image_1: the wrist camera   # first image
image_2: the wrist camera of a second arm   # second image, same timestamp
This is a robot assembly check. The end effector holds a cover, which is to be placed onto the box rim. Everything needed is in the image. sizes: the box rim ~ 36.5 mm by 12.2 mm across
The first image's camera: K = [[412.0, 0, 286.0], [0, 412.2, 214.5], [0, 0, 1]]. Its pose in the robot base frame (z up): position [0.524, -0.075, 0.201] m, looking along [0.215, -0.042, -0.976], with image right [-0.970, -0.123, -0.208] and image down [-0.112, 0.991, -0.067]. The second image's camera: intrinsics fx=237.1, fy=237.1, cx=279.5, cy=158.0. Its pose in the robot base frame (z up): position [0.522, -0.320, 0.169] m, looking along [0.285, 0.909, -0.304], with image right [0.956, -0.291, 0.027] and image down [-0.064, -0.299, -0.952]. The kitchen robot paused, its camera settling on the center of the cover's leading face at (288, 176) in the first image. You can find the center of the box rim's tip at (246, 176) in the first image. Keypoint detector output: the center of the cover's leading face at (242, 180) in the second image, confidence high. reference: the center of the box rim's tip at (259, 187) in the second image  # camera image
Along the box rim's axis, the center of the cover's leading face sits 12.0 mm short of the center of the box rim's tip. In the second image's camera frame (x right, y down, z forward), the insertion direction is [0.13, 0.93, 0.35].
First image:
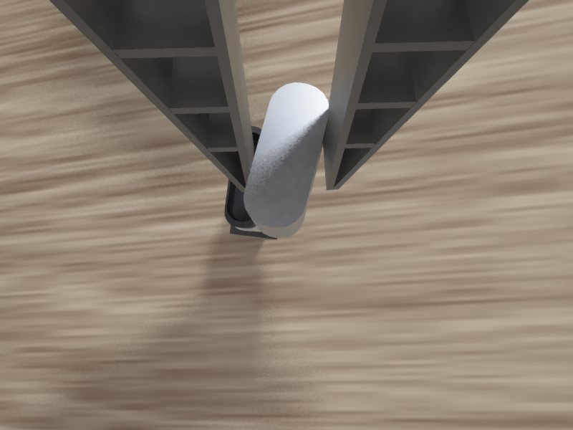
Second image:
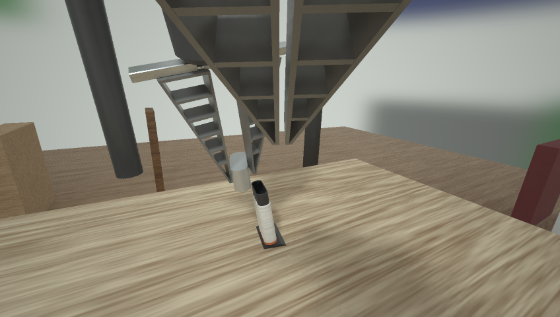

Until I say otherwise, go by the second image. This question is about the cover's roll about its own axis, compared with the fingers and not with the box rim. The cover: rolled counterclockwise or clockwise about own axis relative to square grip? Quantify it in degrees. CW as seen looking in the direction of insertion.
Clockwise, 16°
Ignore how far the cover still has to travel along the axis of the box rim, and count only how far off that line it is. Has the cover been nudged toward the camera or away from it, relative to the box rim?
Toward it
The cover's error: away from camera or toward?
Toward the camera.
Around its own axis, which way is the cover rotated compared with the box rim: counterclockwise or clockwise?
Clockwise
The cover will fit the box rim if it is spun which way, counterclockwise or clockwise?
counterclockwise
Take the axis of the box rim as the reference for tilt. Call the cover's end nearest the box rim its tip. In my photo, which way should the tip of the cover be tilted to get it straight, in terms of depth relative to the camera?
Toward the camera
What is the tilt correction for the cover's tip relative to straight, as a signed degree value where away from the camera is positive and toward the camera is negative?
-7°
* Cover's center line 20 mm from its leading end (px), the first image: (287, 157)
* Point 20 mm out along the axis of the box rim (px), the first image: (236, 167)
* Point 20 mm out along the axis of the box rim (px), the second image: (255, 170)
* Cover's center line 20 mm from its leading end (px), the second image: (238, 163)
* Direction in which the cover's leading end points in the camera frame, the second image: [0.10, 0.88, 0.46]
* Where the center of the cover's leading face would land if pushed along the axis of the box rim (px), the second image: (244, 191)
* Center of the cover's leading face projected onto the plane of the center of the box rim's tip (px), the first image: (290, 181)
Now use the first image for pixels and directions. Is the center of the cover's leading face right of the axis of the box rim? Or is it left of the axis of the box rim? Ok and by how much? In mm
Right, 15.6 mm
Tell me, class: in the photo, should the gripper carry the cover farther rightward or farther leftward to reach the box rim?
It should carry it farther leftward.
